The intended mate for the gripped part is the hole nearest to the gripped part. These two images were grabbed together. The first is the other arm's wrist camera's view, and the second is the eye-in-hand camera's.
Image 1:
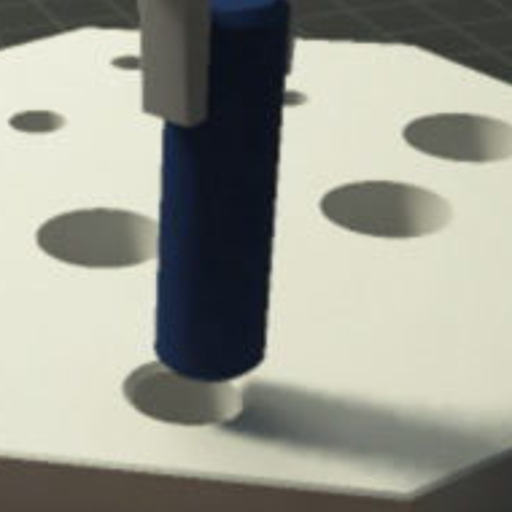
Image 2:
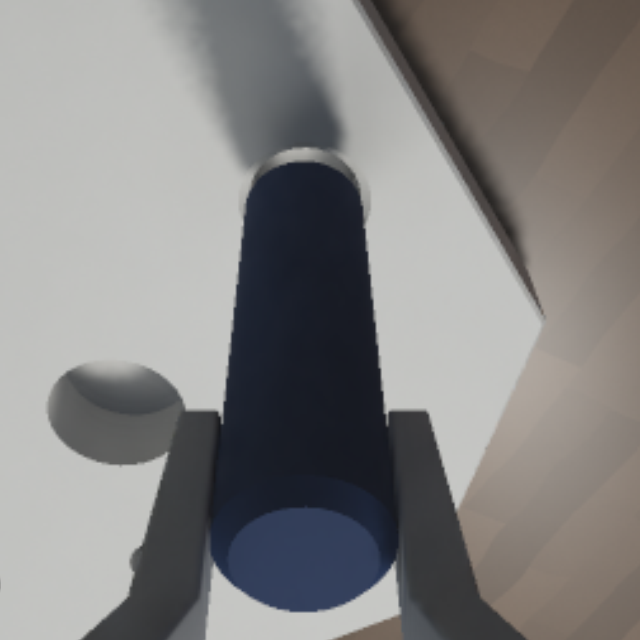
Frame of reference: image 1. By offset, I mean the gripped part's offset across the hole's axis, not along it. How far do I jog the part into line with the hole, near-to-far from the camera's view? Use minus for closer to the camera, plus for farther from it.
+2.2 mm
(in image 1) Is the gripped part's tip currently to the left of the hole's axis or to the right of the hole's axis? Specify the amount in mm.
3.4 mm right
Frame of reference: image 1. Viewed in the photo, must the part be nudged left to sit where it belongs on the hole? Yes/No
Yes
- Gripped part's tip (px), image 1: (209, 359)
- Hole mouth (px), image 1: (187, 390)
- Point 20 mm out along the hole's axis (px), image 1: (192, 290)
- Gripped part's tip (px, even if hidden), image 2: (303, 206)
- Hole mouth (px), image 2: (304, 202)
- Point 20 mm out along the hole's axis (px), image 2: (304, 270)
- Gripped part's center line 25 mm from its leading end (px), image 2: (303, 301)
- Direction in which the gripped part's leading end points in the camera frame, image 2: [0.00, -0.44, 0.90]
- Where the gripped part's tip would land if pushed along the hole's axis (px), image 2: (304, 182)
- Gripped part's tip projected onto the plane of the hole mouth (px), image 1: (206, 398)
